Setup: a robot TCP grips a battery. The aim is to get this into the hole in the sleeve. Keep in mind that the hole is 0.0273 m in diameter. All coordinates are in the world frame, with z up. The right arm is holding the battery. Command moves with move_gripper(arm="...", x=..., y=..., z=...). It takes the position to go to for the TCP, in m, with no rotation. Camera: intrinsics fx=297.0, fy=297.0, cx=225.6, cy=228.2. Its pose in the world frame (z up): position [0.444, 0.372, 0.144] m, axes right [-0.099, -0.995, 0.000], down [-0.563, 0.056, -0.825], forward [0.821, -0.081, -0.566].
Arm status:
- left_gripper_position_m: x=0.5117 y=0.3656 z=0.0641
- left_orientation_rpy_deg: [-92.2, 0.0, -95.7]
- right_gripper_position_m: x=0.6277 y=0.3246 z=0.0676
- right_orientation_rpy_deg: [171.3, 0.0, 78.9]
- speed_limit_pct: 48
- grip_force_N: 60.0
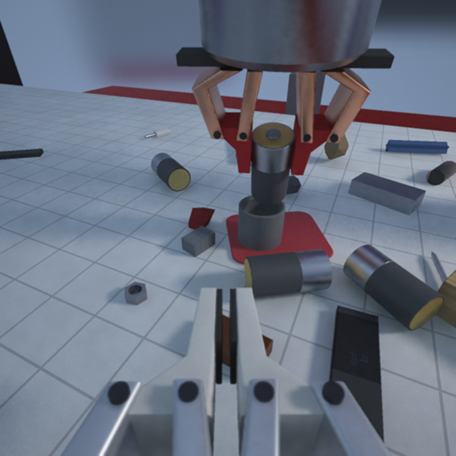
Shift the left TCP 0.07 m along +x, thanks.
move_gripper(arm="left", x=0.5817, y=0.3656, z=0.0641)
